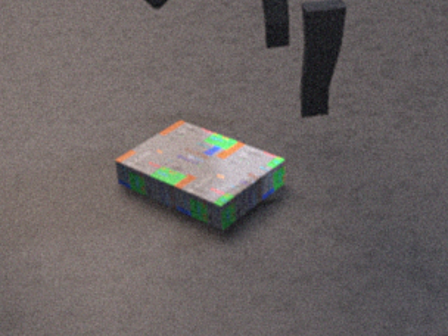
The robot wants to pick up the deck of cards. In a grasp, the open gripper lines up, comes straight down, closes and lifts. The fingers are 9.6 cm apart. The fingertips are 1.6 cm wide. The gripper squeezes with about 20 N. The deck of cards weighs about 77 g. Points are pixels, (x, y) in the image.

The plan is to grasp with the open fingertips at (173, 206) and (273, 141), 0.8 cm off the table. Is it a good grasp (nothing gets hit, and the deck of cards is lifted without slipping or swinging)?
Yes
